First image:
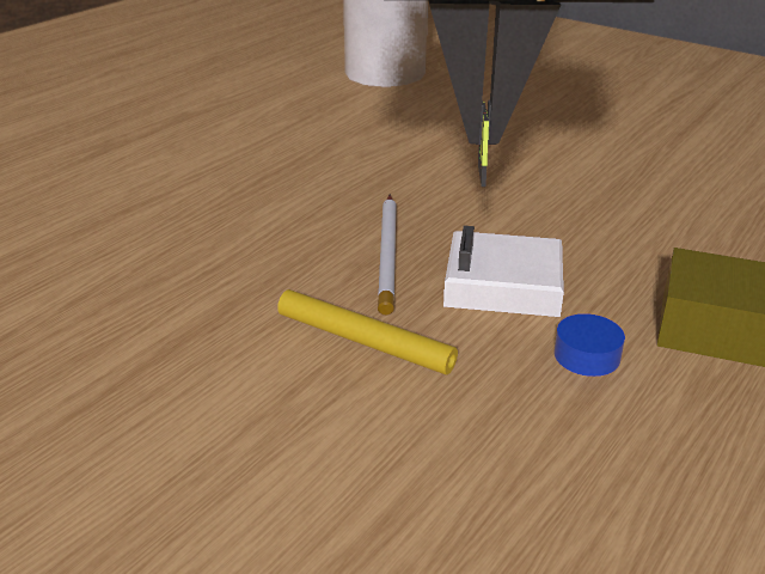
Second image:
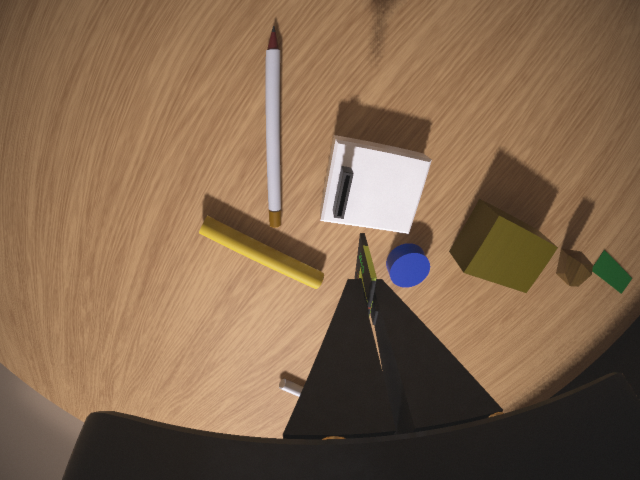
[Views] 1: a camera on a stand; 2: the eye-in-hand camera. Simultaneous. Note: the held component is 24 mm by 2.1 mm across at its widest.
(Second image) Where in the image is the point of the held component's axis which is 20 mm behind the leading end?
(365, 284)

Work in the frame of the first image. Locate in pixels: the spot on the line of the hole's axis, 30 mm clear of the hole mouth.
(470, 185)

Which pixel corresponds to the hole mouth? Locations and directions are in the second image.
(343, 196)

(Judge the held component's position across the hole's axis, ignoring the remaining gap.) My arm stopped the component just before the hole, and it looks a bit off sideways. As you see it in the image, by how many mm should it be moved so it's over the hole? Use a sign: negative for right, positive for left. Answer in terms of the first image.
+5.2 mm

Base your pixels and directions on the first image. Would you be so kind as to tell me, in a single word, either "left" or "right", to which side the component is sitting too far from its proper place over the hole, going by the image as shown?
right

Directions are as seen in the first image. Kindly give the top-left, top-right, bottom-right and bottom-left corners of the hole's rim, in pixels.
(466, 226), (471, 227), (467, 250), (462, 250)

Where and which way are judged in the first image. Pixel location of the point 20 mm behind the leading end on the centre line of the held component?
(483, 136)

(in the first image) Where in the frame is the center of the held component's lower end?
(481, 175)

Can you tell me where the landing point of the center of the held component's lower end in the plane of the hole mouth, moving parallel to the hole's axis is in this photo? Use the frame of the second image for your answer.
(349, 216)

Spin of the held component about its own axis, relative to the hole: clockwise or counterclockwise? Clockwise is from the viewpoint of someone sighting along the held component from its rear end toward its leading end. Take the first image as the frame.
counterclockwise

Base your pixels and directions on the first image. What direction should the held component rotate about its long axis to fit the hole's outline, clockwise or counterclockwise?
clockwise

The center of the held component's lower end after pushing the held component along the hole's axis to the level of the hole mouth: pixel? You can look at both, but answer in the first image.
(476, 250)

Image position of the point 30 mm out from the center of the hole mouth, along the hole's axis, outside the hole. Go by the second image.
(349, 220)

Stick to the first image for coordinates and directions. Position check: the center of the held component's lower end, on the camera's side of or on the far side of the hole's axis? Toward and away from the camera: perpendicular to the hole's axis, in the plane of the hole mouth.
camera's side

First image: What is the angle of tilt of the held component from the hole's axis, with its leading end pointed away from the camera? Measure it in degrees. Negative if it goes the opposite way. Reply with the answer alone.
-1

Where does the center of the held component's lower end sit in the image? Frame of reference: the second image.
(359, 256)

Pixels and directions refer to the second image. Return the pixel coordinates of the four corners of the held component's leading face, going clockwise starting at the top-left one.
(359, 232), (364, 232), (358, 278), (354, 278)

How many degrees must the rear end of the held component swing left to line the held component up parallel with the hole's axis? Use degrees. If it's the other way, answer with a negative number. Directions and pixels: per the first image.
-1

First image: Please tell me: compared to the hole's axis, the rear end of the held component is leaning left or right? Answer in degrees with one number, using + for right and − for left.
-1

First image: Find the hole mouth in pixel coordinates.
(466, 238)
